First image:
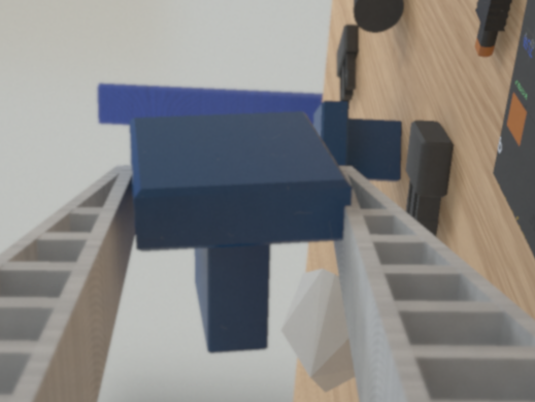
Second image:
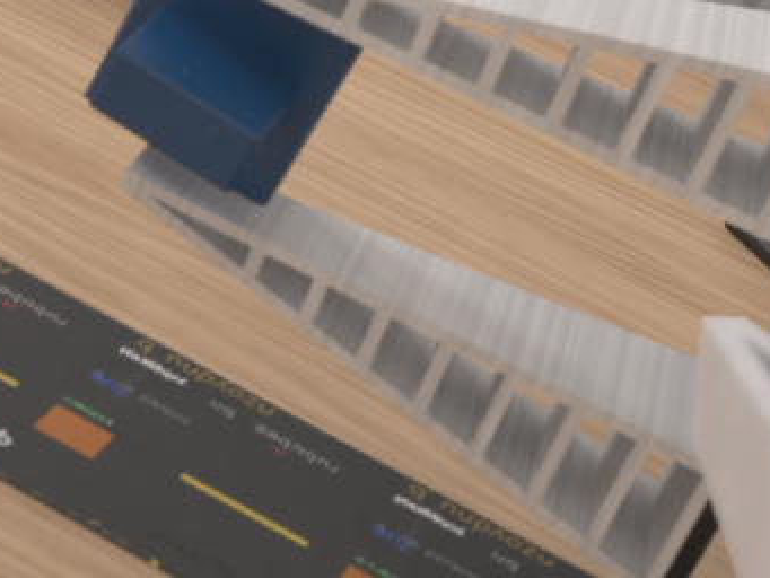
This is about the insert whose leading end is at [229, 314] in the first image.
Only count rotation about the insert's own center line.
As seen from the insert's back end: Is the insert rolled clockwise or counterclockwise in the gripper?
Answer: counterclockwise

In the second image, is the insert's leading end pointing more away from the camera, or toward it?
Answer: toward

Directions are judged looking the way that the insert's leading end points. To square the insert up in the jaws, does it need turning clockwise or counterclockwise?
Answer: clockwise

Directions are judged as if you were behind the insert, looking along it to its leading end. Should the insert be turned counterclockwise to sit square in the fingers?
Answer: no
